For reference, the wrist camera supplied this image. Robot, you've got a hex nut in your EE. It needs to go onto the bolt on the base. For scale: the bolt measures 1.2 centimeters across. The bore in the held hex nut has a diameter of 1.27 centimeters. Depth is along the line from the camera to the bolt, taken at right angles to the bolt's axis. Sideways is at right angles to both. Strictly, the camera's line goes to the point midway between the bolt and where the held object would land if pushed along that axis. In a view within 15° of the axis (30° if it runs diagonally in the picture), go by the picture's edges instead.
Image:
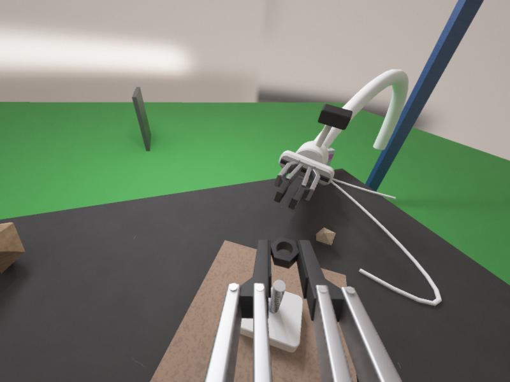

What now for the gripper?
Tilt the hex nut's rear end 6 degrees right and 5 degrees farther from the camera, pivoting on its lower end. Shift the hex nut 3.6 mm right. Then slide it straight on.
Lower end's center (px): [283, 256]
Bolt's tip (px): [279, 285]
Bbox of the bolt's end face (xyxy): [273, 279, 286, 291]
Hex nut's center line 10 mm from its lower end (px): [284, 248]
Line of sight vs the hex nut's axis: 33 degrees
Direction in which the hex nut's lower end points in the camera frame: [0.04, 0.78, 0.62]
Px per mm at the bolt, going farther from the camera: 1.0
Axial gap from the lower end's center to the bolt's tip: 42.6 mm
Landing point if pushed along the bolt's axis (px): [275, 284]
